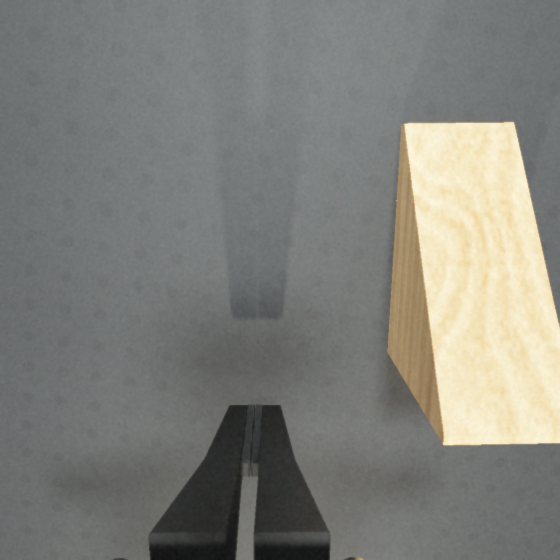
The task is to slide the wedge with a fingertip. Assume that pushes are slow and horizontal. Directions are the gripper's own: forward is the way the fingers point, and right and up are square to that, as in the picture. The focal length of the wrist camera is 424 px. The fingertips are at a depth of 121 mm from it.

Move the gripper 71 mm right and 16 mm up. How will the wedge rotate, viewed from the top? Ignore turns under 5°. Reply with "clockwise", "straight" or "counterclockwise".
counterclockwise

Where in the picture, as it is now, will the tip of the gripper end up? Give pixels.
(510, 359)

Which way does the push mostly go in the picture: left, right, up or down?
right

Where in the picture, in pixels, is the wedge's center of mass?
(462, 293)
